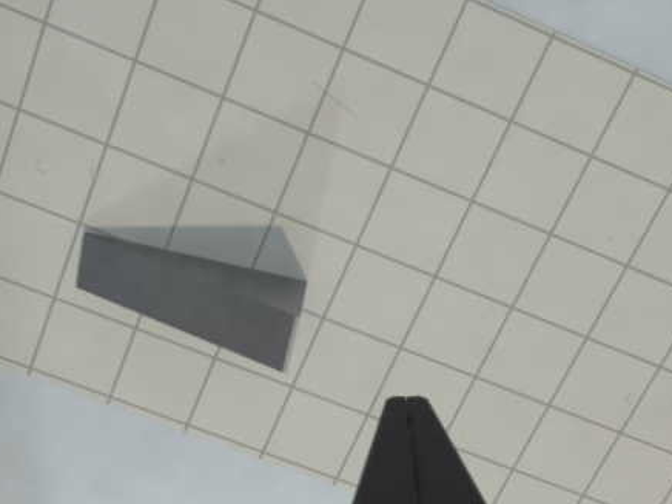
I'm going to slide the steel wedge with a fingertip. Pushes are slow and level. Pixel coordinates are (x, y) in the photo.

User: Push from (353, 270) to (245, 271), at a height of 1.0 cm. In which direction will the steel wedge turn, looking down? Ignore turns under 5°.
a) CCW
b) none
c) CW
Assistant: b
